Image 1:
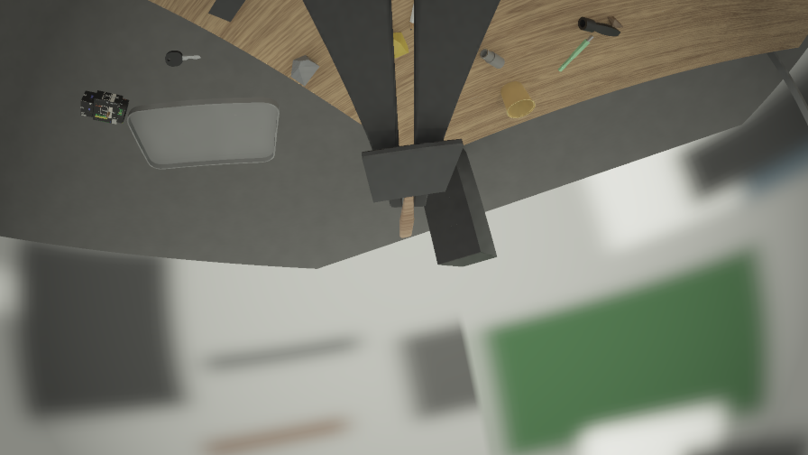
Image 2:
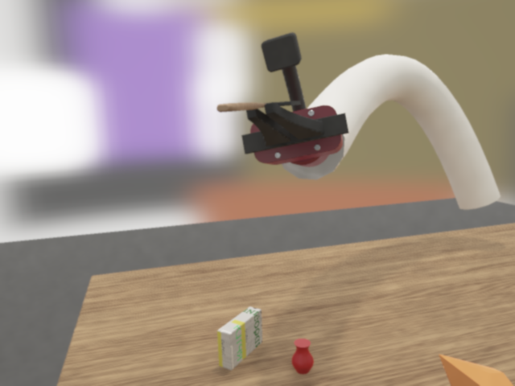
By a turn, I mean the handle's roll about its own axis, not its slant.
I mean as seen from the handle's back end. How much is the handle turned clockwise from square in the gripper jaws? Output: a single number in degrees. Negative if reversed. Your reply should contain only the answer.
-8
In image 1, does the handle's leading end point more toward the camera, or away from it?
Away
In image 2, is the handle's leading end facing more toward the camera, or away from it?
Toward
